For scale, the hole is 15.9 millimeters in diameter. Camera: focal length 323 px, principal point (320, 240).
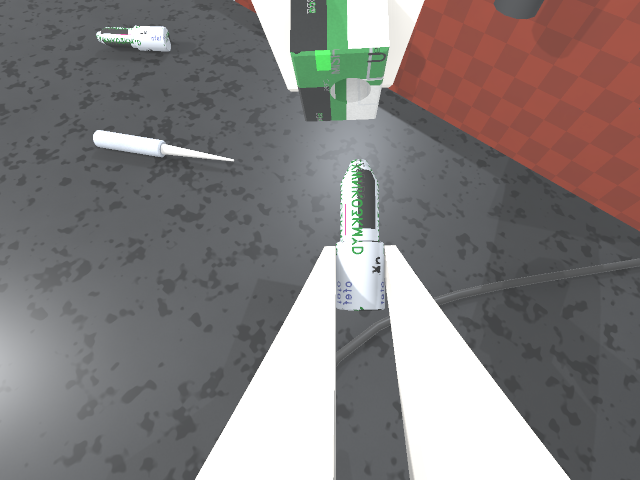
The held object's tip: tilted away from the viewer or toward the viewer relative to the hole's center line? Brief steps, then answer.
If it were straight, the held object would be seen about 68° from end-on
It's seen about 70° from end-on
Its tail end leans 70 - 68 = 2° away from the viewer, so its tip points toward the viewer
Answer: Toward
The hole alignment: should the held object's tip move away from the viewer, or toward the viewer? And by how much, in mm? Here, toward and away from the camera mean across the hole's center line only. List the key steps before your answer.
Tip at (359, 162), hole at (350, 90)
Gap along the axis ≈ 24.4 mm
Pushed straight in, it lands at (357, 107)
Its miss has a component of 17.4 px away from the viewer
Scale that way ≈ 1.4 px/mm
Offset = 17.4 / 1.4 = 12.4 mm
Answer: 12.4 mm toward
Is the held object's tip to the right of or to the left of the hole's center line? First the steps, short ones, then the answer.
Tip at (359, 162), hole at (350, 90)
Gap along the axis ≈ 24.4 mm
Pushed straight in, it lands at (357, 107)
Its miss has a component of 6.9 px to the right
Scale that way ≈ 2.46 px/mm
Offset = 6.9 / 2.46 = 2.8 mm
Answer: Right
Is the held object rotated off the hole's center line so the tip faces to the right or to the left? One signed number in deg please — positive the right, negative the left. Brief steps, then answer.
Tip at (359, 162)
50 mm back along its center line: (360, 283)
If it were straight, that would be at (361, 283)
The difference has a component of 1.9 px to the left
At about 2.54 px/mm, that's 1.9 / 2.54 = 0.7 mm
Its tail end leans asin(0.7 / 50) = 1° that way, so its tip points to the right
Answer: 1
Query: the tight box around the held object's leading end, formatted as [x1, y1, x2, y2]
[350, 159, 367, 165]
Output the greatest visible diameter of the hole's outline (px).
41
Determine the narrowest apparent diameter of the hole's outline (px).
24
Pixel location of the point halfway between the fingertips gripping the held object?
(359, 252)
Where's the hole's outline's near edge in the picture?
(350, 78)
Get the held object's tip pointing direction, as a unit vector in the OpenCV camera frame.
[0.01, -0.99, 0.12]
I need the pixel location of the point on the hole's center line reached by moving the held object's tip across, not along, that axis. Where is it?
(351, 150)
